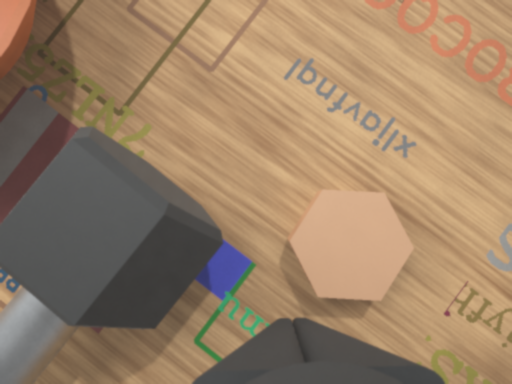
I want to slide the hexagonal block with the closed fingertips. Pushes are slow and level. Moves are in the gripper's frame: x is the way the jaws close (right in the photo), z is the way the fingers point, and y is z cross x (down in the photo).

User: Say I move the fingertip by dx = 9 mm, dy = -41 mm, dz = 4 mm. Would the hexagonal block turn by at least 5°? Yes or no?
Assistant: Yes
